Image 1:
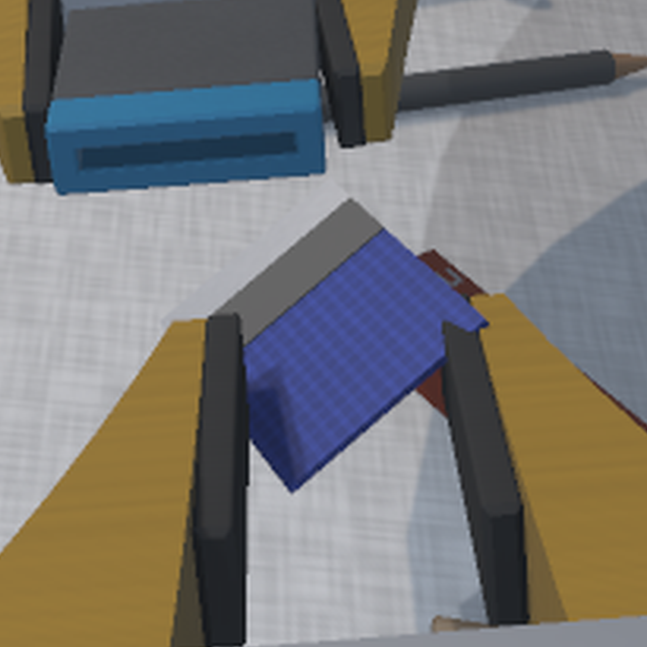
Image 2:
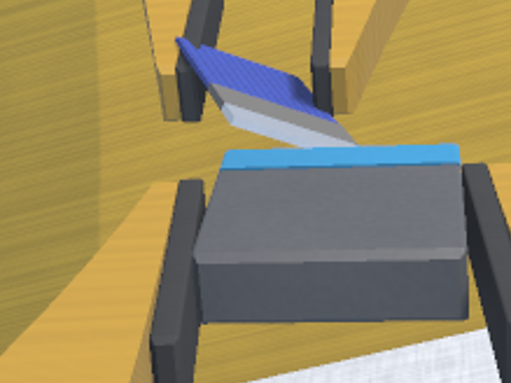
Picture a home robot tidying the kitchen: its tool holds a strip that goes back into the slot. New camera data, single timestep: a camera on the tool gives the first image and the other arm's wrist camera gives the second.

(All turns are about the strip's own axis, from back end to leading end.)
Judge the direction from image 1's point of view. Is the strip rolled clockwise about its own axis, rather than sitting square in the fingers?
No
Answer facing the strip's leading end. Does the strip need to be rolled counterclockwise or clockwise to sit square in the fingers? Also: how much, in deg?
29° counterclockwise
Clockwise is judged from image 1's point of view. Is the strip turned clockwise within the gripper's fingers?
No
